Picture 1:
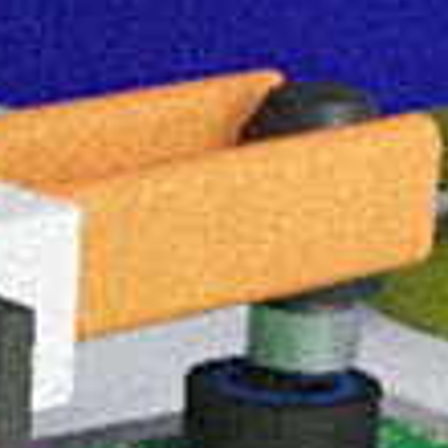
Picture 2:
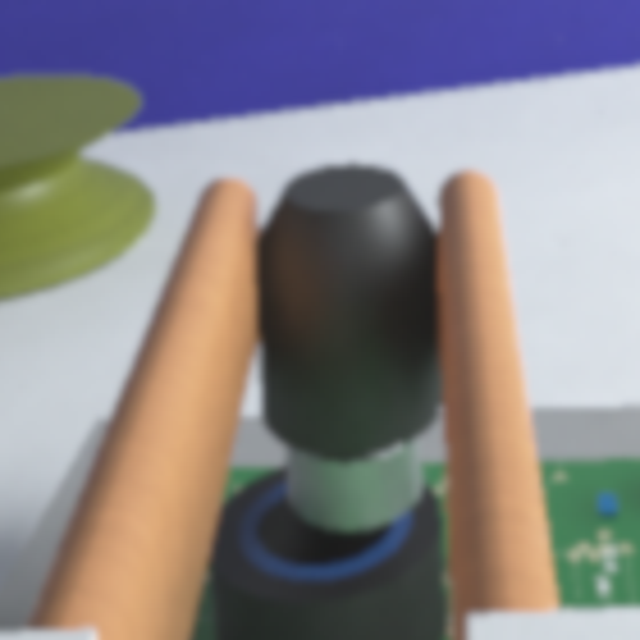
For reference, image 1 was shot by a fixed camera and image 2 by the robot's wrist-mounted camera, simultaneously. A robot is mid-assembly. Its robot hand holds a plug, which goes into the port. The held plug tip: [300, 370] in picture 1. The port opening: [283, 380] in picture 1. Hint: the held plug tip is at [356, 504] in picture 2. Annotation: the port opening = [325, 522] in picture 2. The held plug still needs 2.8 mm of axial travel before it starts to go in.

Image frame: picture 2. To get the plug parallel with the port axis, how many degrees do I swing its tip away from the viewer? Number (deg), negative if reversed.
-1
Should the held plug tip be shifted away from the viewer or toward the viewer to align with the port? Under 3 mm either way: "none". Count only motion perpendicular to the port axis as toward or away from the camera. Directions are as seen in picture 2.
none
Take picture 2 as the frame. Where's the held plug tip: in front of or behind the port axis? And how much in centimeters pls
In front, 0.13 cm
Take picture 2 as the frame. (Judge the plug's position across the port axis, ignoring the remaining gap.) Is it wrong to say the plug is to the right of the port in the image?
No
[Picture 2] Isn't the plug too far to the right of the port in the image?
Yes
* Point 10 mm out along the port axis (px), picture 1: [287, 317]
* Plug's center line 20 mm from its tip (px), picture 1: [309, 243]
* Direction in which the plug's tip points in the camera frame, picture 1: [-0.08, 0.94, 0.32]
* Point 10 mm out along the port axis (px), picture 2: [320, 450]
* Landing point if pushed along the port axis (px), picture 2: [357, 524]
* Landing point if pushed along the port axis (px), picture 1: [299, 387]
